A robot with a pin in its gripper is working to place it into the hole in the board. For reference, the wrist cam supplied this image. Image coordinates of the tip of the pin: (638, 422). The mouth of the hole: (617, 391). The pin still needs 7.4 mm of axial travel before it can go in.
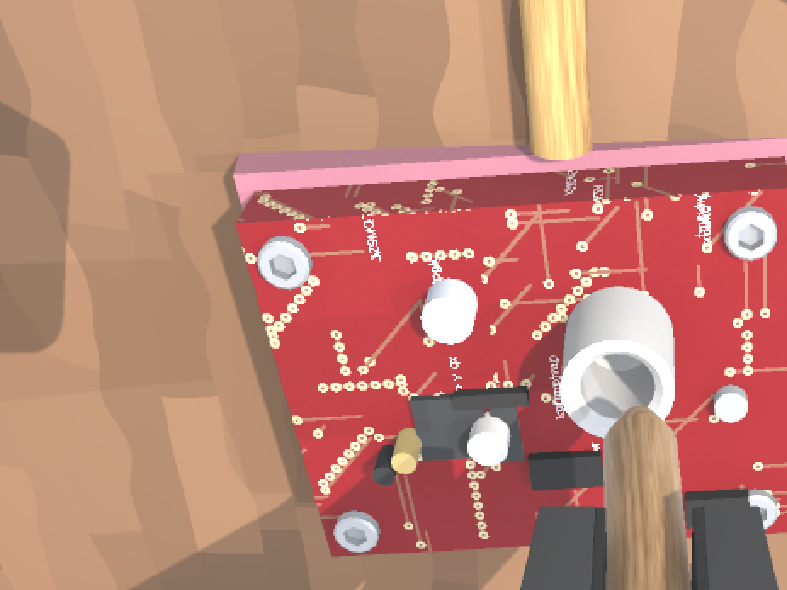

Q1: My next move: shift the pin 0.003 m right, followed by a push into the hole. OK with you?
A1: Not yet. That move goes the wrong way. Tilt the pin's back end 2.1 deg left, pivoting on its tip. Move the pin 0.003 m left. Then push it straight in.
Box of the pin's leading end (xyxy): [619, 406, 658, 438]
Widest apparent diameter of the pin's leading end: 39 px
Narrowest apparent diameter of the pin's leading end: 33 px
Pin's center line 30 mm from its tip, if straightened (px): (637, 570)
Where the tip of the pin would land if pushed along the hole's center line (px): (639, 392)
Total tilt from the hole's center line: 2.2 deg
